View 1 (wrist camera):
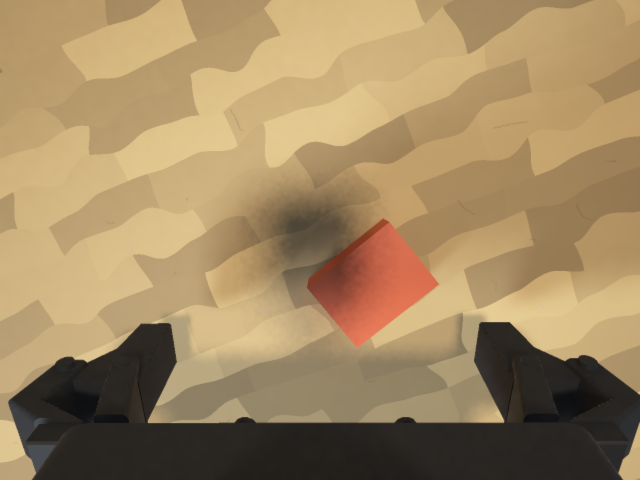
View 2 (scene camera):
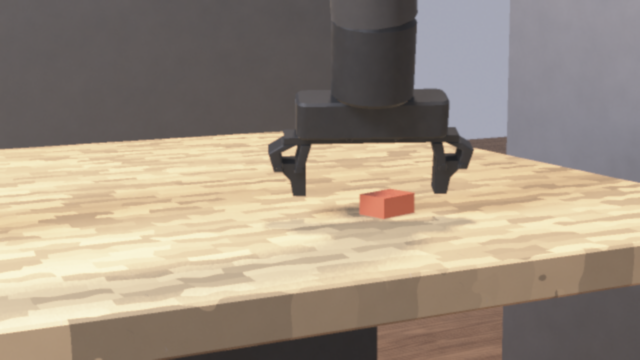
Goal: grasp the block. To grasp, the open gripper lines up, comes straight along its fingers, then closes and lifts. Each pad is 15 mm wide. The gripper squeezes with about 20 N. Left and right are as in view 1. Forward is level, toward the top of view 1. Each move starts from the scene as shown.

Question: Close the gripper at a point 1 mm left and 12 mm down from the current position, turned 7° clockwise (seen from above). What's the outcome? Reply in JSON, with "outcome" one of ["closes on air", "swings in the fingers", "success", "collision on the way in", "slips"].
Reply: {"outcome": "slips"}

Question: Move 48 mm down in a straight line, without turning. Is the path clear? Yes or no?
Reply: No

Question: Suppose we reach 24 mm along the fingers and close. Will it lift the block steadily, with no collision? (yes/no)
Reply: no

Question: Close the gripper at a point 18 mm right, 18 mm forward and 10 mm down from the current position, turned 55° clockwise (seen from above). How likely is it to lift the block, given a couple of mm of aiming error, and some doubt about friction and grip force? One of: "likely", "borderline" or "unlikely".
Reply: likely

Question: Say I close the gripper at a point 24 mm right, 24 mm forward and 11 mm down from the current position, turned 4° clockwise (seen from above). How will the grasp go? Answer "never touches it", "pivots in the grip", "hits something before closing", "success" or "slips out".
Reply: success

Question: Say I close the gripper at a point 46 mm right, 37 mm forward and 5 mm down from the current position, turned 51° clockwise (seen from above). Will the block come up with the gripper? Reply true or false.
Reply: false
